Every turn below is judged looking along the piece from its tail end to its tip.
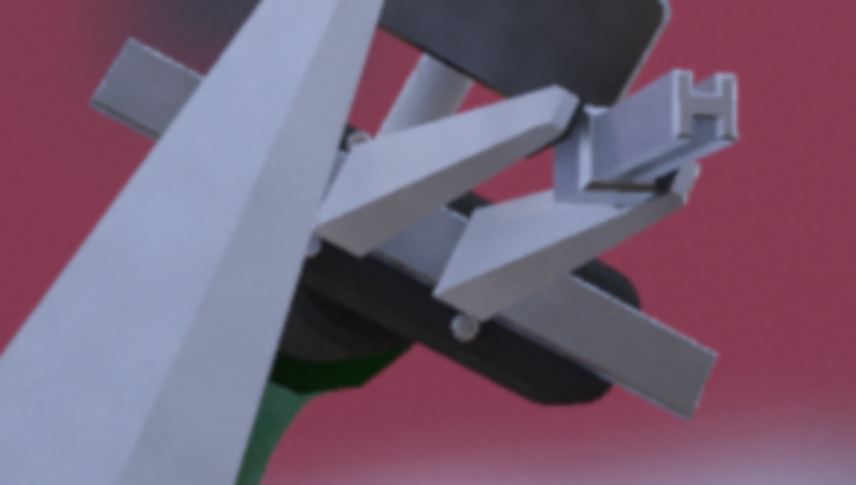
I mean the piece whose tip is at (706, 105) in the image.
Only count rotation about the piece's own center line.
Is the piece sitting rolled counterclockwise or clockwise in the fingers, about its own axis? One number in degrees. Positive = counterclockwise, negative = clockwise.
-25
